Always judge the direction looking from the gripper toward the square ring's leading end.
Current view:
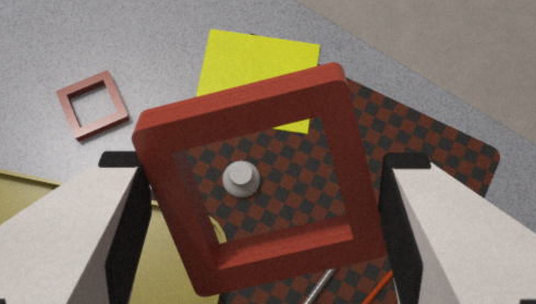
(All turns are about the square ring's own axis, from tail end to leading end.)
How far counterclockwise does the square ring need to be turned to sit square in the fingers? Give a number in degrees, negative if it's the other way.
-16
